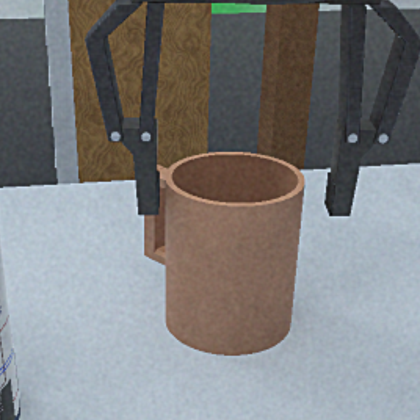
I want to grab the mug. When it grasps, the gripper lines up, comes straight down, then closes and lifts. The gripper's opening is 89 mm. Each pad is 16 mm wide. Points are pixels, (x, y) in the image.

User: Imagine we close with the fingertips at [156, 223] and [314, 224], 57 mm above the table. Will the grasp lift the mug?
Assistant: Yes
